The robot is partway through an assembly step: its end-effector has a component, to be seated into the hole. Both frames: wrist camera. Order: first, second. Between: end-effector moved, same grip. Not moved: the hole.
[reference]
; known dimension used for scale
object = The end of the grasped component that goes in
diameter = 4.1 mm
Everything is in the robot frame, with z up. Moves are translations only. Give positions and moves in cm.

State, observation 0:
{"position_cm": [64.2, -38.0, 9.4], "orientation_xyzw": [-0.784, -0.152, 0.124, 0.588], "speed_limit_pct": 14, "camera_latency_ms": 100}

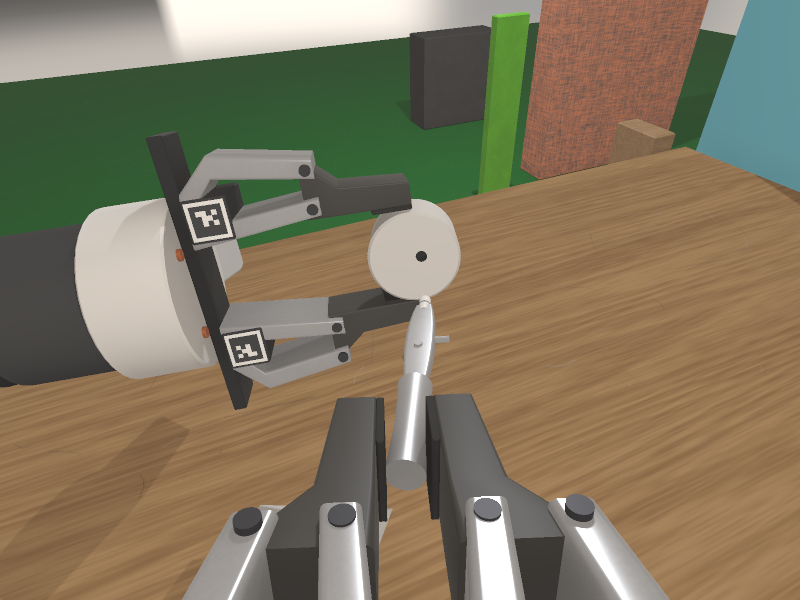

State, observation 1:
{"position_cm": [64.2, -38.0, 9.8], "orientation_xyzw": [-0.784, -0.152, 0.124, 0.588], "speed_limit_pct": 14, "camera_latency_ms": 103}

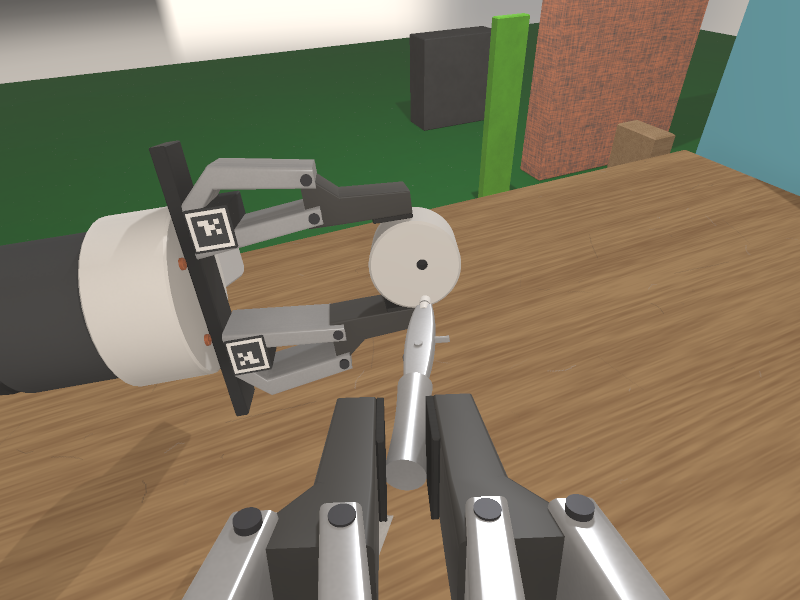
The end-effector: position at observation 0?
[64.2, -38.0, 9.4]
